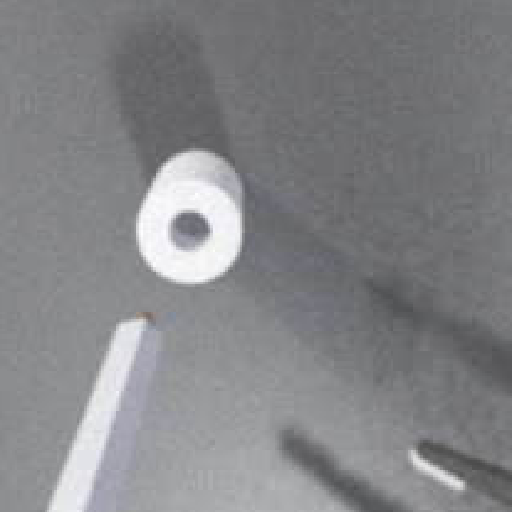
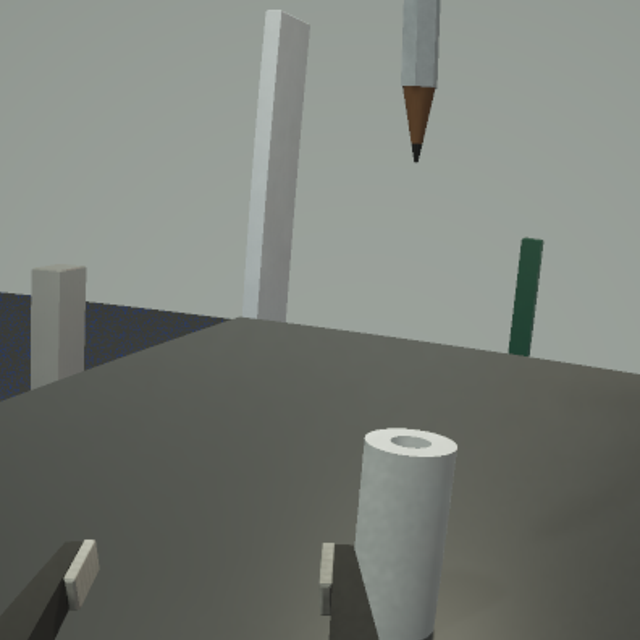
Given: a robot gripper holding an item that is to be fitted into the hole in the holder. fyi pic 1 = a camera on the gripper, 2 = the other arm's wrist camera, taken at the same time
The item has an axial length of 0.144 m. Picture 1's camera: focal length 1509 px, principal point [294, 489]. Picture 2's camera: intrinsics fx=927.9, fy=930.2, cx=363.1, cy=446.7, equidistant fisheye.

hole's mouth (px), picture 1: [189, 231]
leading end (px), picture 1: [147, 313]
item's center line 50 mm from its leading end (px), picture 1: [118, 401]
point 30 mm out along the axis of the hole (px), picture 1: [183, 256]
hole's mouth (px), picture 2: [411, 442]
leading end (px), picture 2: [416, 162]
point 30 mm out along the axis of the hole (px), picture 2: [423, 324]
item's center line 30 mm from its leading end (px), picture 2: [420, 40]
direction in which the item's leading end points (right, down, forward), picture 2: [-0.03, 0.95, 0.30]
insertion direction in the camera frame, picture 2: [-0.09, 0.95, 0.29]
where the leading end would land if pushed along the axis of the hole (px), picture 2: [389, 437]
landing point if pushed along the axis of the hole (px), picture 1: [168, 246]

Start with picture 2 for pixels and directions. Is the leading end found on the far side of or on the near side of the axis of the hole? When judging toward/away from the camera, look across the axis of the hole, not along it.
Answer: far side

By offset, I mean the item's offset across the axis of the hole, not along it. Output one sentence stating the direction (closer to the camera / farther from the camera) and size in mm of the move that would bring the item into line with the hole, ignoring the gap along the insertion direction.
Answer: Move it 2 mm closer to the camera.

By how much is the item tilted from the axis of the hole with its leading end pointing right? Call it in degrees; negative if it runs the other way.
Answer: 3

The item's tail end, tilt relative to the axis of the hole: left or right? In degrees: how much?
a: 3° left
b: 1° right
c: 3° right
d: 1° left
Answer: a

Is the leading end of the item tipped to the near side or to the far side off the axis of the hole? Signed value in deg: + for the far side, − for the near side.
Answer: 1

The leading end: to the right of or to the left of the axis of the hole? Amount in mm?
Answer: left, 6 mm

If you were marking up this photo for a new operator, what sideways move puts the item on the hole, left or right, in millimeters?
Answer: Right, 6 mm

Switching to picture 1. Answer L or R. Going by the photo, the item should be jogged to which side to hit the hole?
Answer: R

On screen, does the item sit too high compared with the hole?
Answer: No
